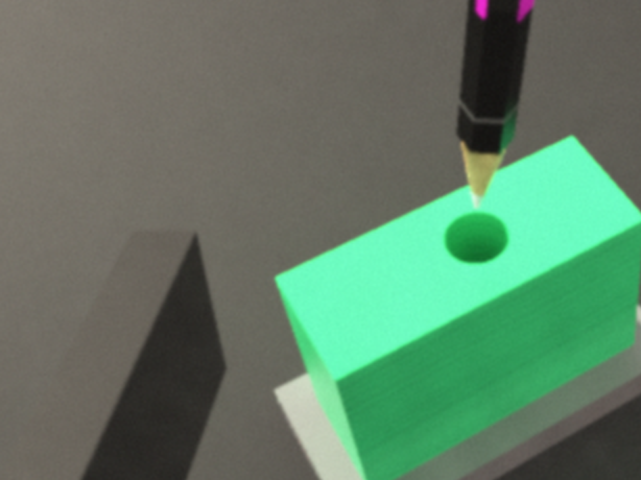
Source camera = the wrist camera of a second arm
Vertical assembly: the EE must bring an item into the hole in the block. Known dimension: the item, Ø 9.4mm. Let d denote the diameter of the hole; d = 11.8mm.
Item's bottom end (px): x=476, y=206
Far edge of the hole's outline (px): x=474, y=212
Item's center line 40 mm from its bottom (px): x=497, y=28
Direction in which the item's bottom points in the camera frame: [-0.13, 0.67, 0.73]
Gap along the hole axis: 8 mm
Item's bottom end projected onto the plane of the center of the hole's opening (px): x=479, y=233
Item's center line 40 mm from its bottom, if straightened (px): x=460, y=34
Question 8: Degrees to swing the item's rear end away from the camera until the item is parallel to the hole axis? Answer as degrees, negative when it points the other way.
-1
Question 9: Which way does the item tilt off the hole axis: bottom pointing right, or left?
Left
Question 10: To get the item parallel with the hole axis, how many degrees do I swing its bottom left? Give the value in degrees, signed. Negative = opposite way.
-8
